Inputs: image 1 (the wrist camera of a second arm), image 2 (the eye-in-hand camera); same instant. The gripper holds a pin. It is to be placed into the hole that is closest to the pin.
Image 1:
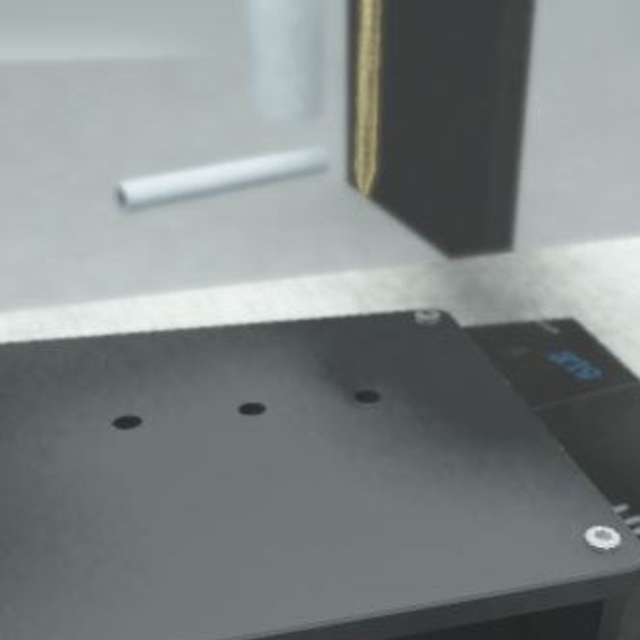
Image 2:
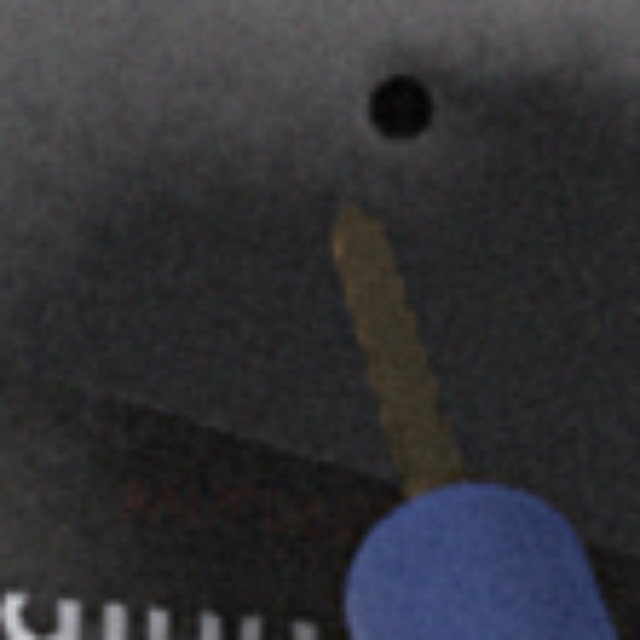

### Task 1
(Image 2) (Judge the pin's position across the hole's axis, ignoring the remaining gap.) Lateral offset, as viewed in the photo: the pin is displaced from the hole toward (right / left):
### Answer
Right
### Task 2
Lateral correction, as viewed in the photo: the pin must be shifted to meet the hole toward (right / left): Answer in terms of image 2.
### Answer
Left
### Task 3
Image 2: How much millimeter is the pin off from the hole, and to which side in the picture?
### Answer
0.8 mm to the right
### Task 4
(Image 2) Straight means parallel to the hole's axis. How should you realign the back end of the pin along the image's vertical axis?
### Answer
Tilt it up
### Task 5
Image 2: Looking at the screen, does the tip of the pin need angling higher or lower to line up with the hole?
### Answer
Lower
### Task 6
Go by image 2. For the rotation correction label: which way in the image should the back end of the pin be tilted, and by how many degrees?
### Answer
Left, 15°
